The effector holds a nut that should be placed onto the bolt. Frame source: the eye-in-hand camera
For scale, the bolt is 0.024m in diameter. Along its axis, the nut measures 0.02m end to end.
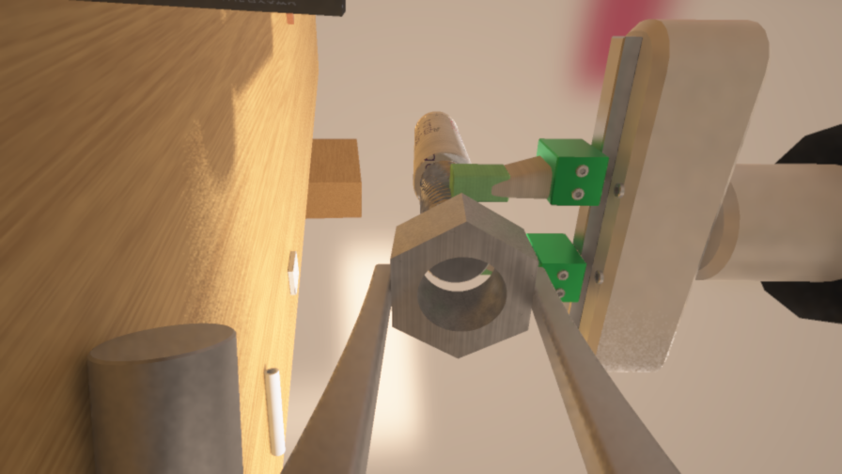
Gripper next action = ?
It's lined up and straight, so guide it straight on.
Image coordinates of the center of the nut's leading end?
(458, 259)
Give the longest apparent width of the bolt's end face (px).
68
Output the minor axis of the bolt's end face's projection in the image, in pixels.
59
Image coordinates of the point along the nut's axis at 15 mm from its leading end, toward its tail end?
(460, 285)
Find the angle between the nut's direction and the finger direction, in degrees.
0
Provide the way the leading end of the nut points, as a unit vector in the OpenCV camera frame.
[0.03, -0.45, 0.89]
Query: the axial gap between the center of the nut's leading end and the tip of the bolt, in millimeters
3.3
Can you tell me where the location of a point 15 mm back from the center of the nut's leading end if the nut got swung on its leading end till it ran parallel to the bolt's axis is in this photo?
(462, 285)
